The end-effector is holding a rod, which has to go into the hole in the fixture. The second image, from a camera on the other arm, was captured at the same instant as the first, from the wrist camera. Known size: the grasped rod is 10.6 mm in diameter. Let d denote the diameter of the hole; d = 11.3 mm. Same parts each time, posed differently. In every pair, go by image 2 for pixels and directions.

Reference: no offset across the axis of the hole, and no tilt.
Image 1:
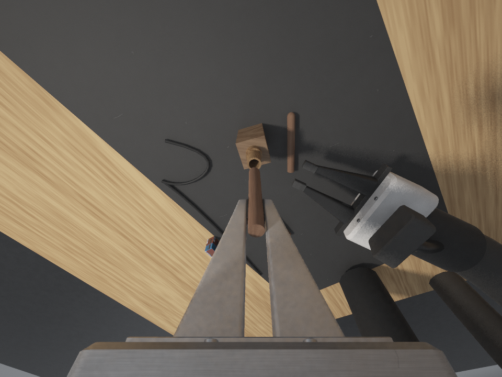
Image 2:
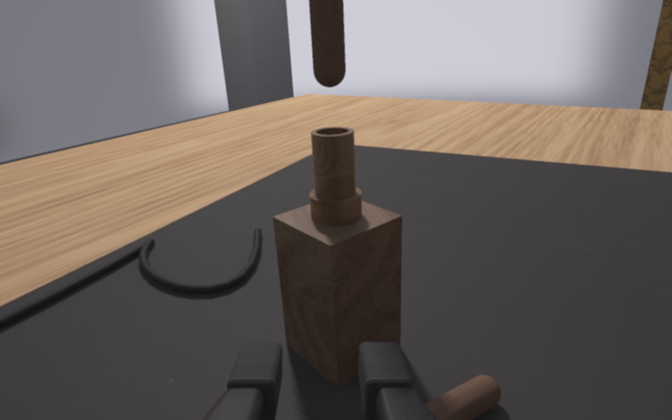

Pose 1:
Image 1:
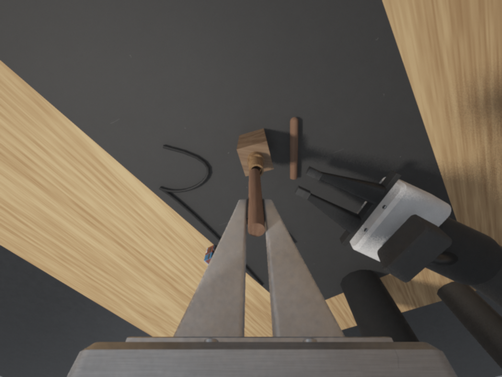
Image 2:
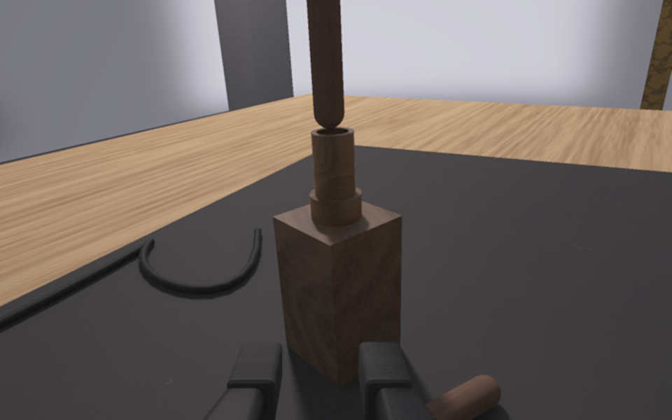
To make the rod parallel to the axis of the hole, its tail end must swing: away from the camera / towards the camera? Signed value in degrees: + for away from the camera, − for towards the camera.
0.0
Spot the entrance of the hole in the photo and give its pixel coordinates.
(332, 131)
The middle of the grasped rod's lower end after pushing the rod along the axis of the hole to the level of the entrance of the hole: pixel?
(329, 130)
